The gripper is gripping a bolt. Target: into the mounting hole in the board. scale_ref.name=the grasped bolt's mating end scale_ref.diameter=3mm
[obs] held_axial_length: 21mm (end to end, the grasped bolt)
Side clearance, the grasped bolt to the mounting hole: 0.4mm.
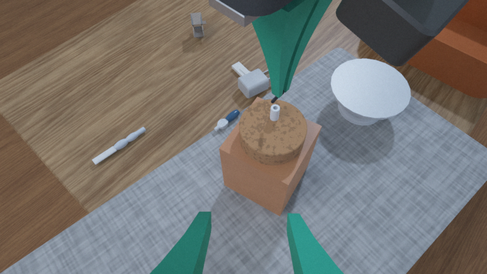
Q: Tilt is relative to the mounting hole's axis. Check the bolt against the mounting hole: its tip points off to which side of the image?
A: Left
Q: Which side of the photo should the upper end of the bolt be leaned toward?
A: The left.
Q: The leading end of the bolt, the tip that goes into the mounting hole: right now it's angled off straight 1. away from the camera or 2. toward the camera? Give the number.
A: 1
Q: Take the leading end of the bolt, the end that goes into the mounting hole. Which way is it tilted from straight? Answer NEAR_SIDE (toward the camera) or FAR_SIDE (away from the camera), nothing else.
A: FAR_SIDE
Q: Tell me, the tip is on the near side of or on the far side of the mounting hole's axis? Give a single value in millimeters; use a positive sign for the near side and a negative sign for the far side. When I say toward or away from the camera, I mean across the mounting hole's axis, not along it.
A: -2
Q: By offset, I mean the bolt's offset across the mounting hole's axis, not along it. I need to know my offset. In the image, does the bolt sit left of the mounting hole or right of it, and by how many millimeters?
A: Left of it, 3 mm
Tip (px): [272, 101]
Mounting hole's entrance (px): [275, 107]
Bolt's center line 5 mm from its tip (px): [274, 99]
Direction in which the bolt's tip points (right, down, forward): [-0.26, 0.28, 0.93]
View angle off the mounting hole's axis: 38°
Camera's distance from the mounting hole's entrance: 27.1 cm
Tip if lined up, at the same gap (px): [275, 103]
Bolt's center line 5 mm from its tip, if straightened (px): [272, 98]
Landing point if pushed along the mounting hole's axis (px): [271, 105]
